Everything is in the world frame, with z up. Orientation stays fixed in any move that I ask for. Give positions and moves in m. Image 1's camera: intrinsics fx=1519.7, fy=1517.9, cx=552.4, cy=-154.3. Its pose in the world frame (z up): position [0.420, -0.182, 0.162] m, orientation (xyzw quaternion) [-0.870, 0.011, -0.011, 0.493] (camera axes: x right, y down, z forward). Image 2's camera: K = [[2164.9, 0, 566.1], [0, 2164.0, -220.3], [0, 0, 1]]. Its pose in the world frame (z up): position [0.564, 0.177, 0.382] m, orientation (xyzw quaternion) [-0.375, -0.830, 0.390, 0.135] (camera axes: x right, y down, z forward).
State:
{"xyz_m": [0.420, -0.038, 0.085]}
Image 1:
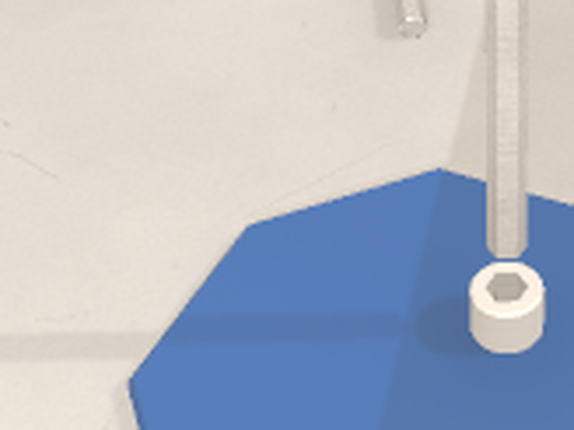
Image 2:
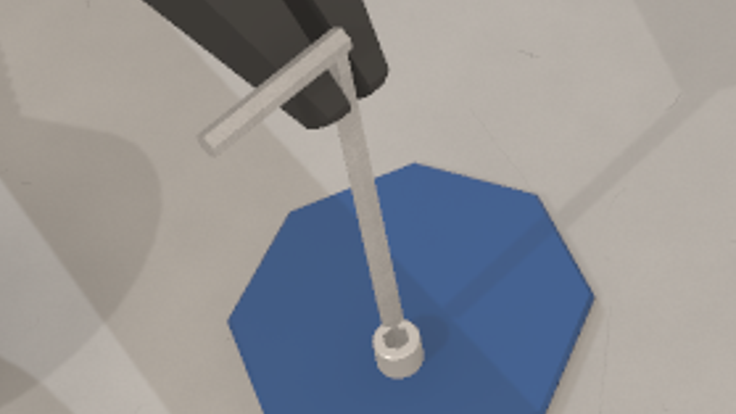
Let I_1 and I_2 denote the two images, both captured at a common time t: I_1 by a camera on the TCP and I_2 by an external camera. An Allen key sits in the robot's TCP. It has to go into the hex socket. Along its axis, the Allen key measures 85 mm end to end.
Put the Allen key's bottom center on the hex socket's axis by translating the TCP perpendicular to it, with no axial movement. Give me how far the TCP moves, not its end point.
[0.000, 0.000, 0.000]
